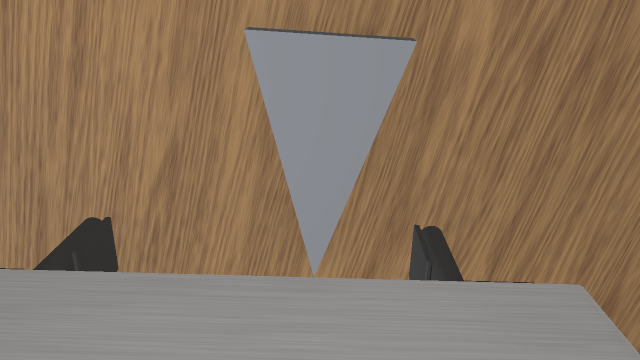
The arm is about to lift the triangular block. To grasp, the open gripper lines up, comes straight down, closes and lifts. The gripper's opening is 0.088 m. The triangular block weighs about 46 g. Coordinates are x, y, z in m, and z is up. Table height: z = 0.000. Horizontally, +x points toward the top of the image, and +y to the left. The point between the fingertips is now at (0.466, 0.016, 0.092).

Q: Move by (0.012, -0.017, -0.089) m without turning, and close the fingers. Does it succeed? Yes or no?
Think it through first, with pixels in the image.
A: Open fingertips: (228, 124) and (420, 129)
Their height above the table: 0.003 m
Way in: clear.
The fingers overlap it by 0.009 m from their tips.
Width at the pads: 0.050 m
Once gripped, the pads press on it about 15° from head-on.
Weight: about 46 g
Center of mass: (324, 123), 0.003 m horizontally from the middle of where it's gripped
The pads can hold that.
Answer: Yes

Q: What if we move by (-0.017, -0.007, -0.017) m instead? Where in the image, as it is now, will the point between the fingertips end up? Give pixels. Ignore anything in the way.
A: (292, 266)

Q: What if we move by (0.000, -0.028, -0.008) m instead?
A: (354, 235)

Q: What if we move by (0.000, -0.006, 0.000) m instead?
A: (284, 247)

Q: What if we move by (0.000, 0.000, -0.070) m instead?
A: (283, 165)
